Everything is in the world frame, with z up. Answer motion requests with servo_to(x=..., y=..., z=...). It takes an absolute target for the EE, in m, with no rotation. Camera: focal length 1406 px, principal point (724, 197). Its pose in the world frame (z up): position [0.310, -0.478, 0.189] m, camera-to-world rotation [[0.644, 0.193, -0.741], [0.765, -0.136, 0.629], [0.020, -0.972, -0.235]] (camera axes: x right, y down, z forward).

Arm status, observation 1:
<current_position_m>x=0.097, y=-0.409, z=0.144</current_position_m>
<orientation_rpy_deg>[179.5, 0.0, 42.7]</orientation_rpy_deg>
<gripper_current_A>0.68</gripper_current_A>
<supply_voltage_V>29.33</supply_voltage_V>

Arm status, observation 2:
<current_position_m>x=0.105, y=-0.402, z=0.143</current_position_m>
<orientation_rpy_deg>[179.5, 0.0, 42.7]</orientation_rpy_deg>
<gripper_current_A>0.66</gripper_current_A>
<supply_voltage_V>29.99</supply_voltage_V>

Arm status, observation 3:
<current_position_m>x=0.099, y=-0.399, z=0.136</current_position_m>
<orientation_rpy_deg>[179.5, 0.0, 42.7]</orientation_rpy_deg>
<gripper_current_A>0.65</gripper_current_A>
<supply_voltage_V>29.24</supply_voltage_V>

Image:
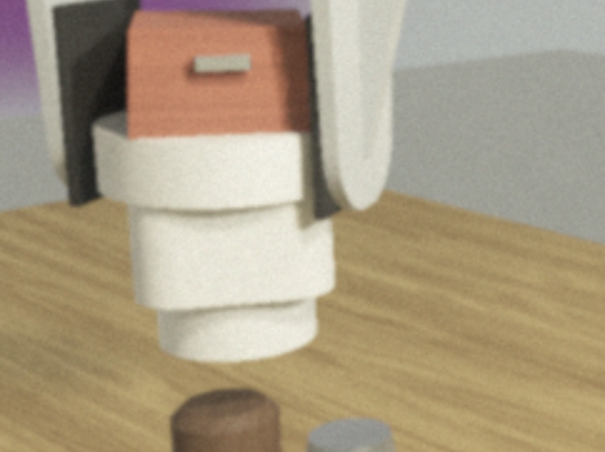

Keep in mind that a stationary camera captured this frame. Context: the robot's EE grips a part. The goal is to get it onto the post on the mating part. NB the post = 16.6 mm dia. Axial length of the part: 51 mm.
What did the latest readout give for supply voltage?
29.24 V
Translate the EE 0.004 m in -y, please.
servo_to(x=0.099, y=-0.403, z=0.136)
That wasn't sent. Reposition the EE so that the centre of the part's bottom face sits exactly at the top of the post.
servo_to(x=0.100, y=-0.402, z=0.126)
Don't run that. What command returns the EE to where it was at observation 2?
servo_to(x=0.105, y=-0.402, z=0.143)
